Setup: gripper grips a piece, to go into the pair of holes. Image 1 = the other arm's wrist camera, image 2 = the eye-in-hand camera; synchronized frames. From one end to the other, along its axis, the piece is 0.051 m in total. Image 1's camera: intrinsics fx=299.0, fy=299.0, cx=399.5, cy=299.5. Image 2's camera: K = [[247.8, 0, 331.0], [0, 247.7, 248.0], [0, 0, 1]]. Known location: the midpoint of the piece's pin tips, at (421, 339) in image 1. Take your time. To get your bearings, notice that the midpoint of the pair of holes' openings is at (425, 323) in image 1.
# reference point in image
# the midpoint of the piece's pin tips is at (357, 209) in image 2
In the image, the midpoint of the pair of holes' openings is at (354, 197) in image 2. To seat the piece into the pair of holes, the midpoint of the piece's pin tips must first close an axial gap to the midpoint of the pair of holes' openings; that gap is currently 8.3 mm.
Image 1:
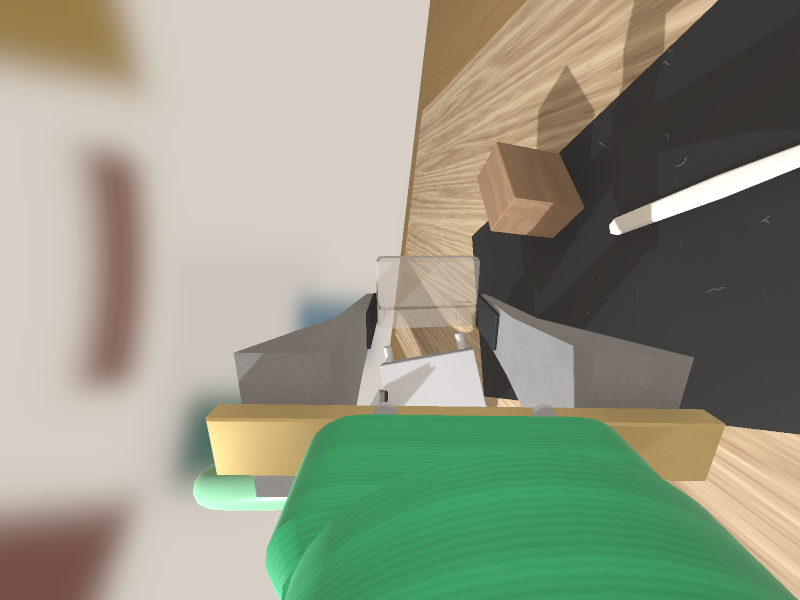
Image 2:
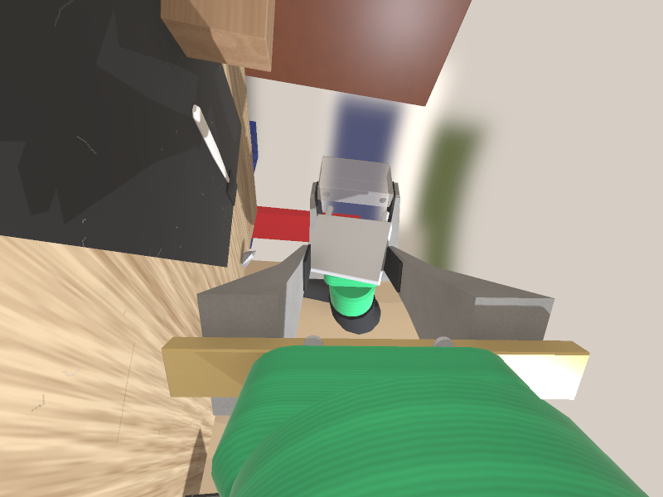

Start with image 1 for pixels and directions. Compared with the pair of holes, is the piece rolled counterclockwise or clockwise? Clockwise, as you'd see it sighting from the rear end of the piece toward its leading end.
counterclockwise

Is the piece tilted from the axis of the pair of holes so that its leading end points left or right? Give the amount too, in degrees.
14° left

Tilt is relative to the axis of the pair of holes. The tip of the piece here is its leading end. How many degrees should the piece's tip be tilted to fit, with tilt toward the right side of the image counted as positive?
14°

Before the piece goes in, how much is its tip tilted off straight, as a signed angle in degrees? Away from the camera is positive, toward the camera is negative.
+15°

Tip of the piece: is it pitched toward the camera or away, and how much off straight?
Away, 15°

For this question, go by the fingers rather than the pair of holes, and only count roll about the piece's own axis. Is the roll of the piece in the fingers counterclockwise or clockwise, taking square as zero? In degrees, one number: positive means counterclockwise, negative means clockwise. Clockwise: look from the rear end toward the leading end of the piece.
18

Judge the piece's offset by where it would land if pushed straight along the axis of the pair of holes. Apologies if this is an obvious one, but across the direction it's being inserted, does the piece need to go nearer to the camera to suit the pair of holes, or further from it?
further
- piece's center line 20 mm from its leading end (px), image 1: (429, 374)
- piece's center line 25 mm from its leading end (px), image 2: (348, 240)
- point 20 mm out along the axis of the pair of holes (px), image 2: (354, 217)
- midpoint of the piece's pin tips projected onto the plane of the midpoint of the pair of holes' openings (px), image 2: (357, 201)
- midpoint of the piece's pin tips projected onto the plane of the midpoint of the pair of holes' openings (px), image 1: (422, 325)
